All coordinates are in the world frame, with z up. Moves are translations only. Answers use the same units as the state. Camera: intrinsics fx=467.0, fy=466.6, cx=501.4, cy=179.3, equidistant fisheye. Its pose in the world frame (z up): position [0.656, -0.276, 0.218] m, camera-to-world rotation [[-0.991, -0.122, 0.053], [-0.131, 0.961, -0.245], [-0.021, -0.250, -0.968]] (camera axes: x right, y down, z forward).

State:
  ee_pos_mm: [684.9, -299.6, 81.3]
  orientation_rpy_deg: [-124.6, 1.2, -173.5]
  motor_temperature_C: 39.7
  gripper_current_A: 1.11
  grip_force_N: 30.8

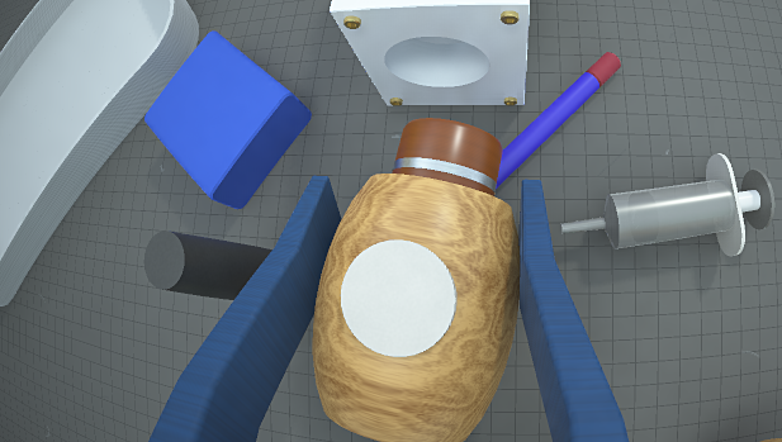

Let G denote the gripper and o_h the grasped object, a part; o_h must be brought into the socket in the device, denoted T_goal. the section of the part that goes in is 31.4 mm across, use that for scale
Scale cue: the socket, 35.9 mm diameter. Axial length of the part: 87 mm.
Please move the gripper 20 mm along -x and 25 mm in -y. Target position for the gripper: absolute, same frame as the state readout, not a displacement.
[664.9, -324.6, 81.3]

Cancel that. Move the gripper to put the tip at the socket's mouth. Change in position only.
[10.8, -26.7, -3.5]
